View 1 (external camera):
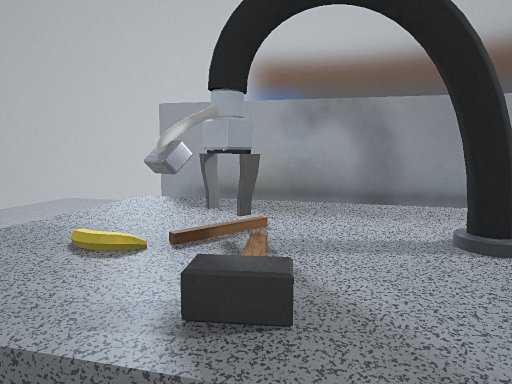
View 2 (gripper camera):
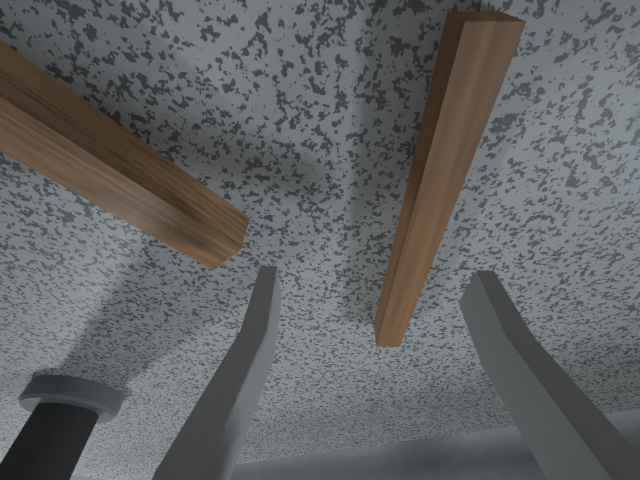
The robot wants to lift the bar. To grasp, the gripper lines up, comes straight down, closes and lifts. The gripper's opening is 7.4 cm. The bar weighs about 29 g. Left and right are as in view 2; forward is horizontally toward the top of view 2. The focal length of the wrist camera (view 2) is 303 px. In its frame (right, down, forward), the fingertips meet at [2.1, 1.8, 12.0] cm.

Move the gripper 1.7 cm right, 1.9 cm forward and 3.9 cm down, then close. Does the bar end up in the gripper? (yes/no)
yes
